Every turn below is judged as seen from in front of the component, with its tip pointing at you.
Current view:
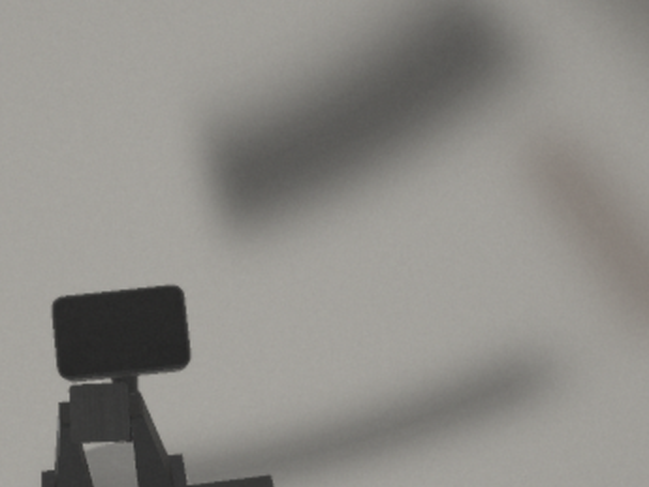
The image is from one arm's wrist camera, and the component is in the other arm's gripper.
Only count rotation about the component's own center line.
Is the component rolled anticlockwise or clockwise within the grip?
Clockwise
